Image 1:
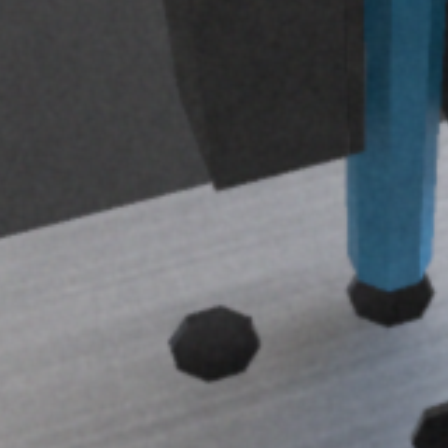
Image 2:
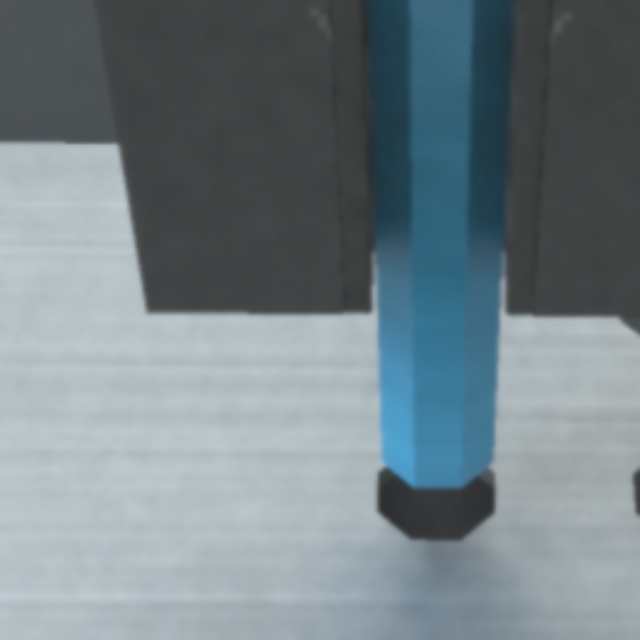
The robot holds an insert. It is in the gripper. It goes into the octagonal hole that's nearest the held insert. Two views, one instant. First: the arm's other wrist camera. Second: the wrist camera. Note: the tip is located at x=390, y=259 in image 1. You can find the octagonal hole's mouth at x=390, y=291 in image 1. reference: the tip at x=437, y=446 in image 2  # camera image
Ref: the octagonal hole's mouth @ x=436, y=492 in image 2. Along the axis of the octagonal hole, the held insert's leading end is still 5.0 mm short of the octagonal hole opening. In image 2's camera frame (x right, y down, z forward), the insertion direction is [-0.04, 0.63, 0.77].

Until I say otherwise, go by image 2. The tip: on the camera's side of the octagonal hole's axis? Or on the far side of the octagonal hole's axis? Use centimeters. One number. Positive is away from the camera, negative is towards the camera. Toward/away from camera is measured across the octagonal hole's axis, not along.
0.0
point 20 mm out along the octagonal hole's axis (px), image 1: x=392, y=150
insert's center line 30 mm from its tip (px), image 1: x=393, y=15
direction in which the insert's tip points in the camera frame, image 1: [-0.04, 0.63, 0.77]
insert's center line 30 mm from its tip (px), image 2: x=440, y=92
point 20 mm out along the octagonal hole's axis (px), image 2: x=437, y=286
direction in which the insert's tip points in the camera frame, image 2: [-0.04, 0.63, 0.77]
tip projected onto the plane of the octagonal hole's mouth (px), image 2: x=437, y=492
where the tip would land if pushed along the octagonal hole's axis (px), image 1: x=389, y=291
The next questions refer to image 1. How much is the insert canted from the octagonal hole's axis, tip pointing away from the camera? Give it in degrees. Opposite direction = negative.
0
